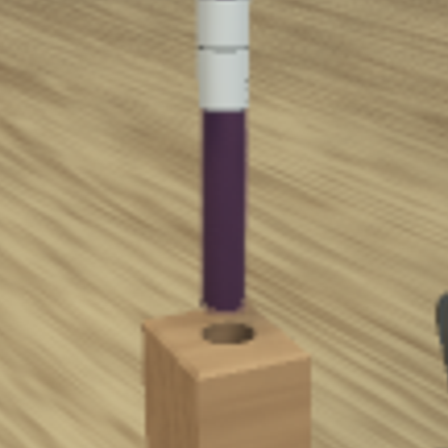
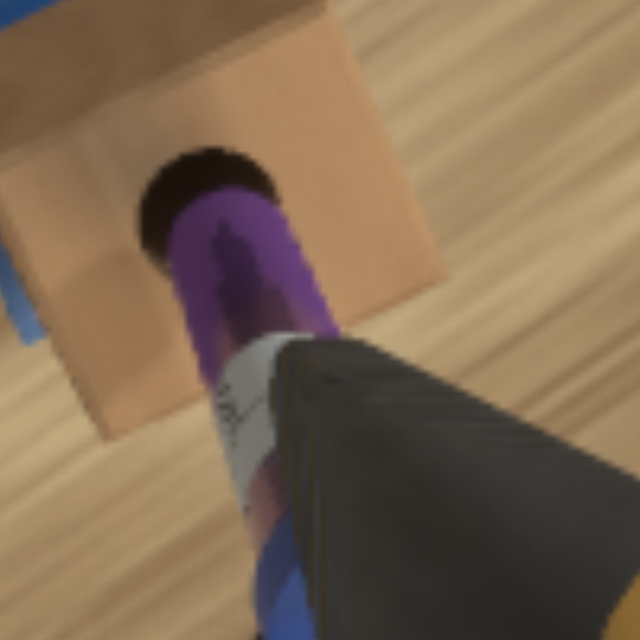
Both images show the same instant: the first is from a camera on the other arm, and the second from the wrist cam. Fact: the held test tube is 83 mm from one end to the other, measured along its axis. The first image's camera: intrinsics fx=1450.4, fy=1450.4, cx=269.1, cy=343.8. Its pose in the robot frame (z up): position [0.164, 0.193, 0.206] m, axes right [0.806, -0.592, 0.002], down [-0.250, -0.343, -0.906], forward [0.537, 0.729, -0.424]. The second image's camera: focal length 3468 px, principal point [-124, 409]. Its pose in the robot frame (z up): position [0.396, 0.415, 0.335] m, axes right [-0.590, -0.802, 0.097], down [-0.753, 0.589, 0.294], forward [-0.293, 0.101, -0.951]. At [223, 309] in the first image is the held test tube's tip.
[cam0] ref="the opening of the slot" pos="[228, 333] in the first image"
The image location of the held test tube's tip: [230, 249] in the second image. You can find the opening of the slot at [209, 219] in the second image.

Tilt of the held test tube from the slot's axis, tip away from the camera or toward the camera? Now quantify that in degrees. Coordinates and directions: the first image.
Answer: 5.8 degrees toward
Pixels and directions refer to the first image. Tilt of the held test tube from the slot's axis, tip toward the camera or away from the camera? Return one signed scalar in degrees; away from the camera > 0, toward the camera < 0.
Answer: -5.8
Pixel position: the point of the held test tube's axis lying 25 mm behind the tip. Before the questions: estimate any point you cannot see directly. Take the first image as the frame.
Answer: [223, 186]
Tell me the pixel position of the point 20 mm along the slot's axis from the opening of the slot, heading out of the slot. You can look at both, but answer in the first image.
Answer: [227, 241]
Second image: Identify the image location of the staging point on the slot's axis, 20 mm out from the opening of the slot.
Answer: [262, 288]
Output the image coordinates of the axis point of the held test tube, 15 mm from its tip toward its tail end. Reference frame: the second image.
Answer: [250, 301]
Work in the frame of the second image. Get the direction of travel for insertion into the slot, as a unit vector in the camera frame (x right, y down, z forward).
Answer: [-0.10, -0.29, 0.95]
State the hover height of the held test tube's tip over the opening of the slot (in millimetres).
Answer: 5.6
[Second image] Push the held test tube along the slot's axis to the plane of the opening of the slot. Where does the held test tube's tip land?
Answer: [215, 231]
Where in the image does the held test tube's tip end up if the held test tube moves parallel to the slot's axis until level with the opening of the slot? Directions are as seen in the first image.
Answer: [223, 334]
